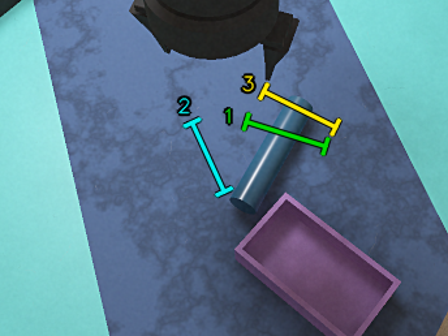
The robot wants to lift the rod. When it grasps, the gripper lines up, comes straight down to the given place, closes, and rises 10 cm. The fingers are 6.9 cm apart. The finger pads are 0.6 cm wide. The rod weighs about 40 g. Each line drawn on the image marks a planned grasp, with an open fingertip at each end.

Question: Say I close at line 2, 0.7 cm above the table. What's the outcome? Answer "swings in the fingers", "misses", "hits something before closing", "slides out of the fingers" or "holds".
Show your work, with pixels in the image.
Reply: Open fingertips: [192, 122] and [224, 191]
Way in: clear.
Between the pads: nothing. They close 1.0 cm to the side of it.
Answer: misses
